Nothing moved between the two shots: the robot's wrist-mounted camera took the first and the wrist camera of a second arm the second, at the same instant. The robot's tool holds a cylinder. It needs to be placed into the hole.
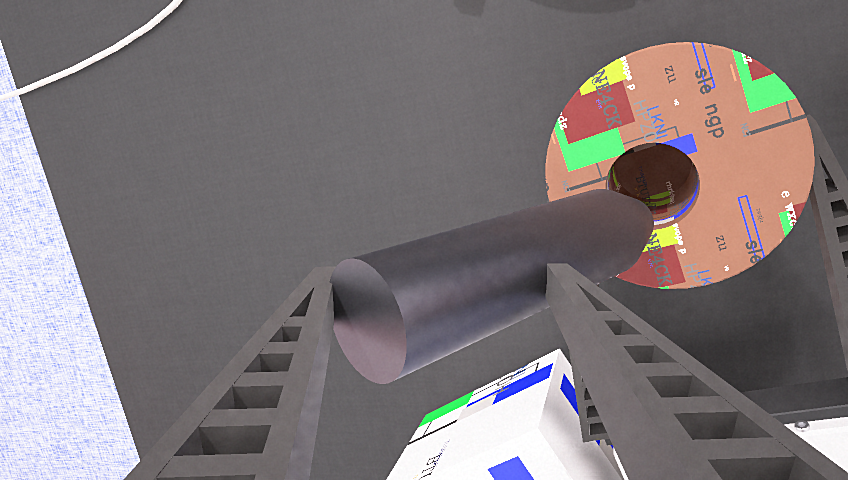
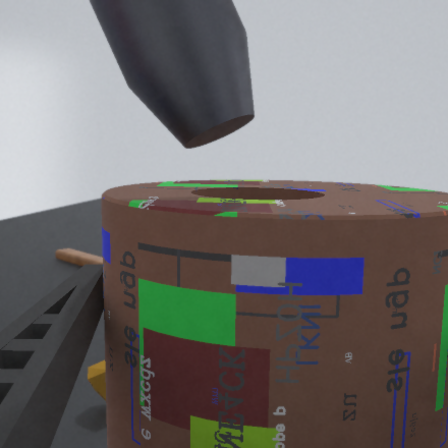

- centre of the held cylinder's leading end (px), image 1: (630, 222)
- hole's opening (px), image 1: (651, 187)
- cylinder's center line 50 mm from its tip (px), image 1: (526, 260)
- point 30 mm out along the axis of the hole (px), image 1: (650, 208)
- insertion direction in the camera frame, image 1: [0.35, -0.27, 0.90]
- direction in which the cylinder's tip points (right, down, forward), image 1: [0.74, -0.21, 0.64]
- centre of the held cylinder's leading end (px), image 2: (219, 132)
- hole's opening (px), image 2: (257, 193)
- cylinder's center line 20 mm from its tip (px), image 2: (177, 37)
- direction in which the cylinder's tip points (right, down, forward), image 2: [0.41, 0.91, 0.02]
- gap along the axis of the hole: 12.2 mm
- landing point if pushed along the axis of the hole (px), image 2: (219, 195)
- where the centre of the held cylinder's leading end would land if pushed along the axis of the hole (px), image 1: (632, 212)

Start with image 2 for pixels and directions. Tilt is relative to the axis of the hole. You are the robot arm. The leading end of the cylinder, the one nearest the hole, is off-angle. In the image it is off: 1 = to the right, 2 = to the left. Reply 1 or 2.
1

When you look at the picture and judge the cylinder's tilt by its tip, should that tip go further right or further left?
The tip should go further left.

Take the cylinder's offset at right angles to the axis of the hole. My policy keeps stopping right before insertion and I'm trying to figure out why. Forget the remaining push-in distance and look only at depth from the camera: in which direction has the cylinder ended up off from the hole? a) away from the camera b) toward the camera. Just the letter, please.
b

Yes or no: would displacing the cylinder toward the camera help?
No

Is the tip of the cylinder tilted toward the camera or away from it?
toward

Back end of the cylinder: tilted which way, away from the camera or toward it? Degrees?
Away from the camera, 10°
